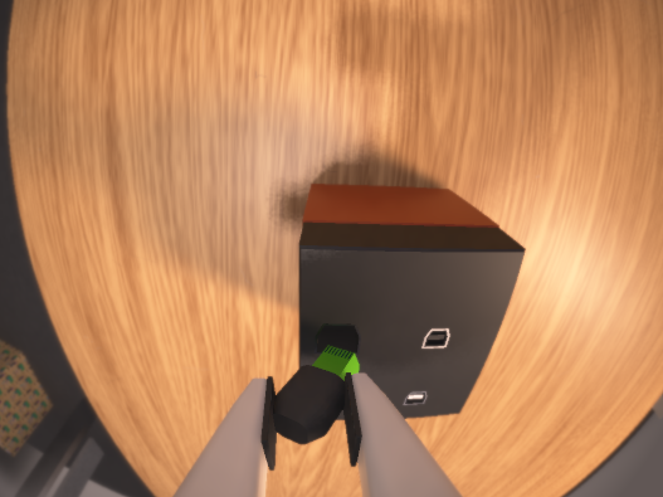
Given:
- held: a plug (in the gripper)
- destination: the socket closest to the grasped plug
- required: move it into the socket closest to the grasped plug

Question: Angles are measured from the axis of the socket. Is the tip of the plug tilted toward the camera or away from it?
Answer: away
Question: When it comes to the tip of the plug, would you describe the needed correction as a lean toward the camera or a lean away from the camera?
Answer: Toward
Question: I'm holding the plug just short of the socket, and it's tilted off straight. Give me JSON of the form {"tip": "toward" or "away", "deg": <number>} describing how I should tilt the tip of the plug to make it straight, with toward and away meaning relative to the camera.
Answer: {"tip": "toward", "deg": 4.2}
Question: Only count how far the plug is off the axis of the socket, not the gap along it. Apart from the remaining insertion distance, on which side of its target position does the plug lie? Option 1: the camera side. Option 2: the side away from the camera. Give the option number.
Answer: 2
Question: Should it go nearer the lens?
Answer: Yes
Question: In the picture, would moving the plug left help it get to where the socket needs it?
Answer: Yes
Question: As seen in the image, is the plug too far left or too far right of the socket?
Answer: Too far right
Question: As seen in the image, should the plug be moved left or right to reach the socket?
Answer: Left
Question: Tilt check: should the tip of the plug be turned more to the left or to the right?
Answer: left
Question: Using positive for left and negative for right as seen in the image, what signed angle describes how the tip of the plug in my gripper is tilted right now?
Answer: -25.1°
